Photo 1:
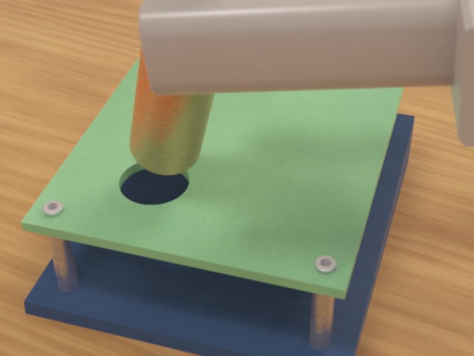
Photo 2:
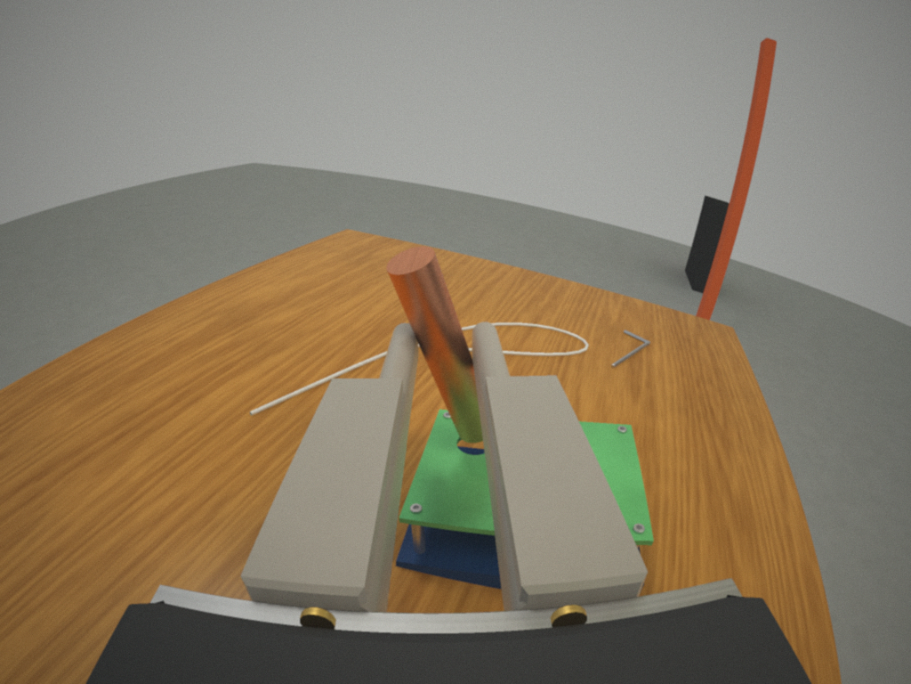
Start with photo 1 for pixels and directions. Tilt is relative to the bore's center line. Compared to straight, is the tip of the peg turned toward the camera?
No

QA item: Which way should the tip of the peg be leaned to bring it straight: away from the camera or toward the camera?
The tip should be leaned 19° toward the camera.

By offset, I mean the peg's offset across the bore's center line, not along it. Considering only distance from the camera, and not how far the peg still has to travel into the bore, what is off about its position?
It is too close to the camera

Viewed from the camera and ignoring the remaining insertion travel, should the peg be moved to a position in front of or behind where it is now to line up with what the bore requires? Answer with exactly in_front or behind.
behind

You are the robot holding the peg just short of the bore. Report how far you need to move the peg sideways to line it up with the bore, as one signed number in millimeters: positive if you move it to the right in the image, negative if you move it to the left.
-3.4 mm

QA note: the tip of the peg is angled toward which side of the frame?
Left

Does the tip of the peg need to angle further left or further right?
Further right
